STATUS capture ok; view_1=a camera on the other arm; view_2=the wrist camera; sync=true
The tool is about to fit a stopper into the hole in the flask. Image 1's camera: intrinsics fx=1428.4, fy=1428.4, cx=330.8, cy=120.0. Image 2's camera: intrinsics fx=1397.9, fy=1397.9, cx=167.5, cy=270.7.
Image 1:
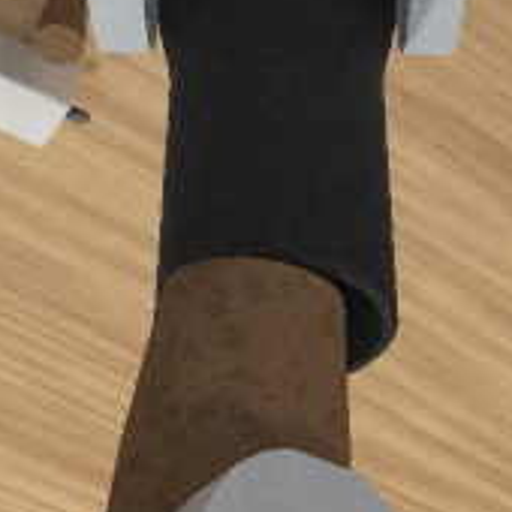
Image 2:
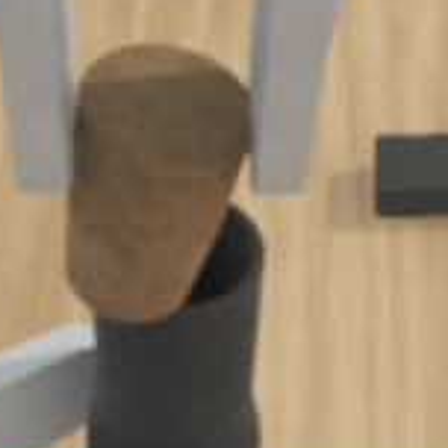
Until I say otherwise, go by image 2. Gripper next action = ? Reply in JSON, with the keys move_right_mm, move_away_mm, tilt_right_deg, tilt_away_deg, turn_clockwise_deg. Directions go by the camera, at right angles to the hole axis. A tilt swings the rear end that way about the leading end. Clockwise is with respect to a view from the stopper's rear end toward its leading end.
{"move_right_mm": 5.6, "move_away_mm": 5.9, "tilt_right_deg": -10, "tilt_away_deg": 0, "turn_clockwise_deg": 0}
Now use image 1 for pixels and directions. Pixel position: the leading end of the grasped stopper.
x=253, y=299
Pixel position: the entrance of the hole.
x=276, y=329
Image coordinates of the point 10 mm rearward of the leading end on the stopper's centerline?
x=239, y=425
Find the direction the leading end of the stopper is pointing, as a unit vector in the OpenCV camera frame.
[0.07, -0.84, 0.54]
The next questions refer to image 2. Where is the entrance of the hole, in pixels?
x=177, y=247
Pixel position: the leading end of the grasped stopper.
x=127, y=273
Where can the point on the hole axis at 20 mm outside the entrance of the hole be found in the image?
x=180, y=115
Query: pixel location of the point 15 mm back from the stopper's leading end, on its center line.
x=151, y=175
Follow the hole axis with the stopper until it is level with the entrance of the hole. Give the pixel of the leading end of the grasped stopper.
x=127, y=287
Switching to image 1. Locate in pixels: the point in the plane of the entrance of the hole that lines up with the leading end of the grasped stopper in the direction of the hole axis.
x=253, y=273
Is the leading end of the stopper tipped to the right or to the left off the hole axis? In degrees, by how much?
5° right
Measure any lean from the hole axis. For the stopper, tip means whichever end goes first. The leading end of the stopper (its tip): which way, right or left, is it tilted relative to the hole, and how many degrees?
Right, 5°
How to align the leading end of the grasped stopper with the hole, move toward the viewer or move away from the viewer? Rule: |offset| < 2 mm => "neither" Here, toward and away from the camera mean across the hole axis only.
away
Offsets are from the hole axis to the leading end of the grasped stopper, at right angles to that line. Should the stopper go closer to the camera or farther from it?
Farther
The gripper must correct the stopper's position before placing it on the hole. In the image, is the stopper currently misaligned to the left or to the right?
To the left
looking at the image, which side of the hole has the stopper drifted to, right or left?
left
